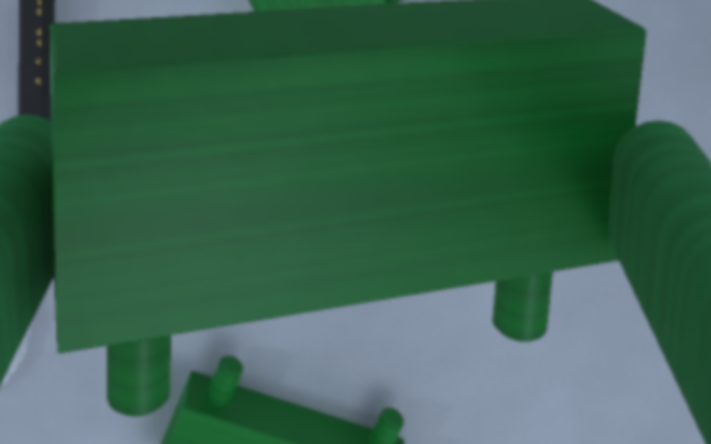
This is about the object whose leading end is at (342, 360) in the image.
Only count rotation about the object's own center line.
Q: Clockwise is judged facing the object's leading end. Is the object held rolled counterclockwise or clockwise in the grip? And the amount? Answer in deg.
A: Clockwise, 18 deg
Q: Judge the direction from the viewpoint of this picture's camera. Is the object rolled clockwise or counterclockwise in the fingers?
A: Counterclockwise
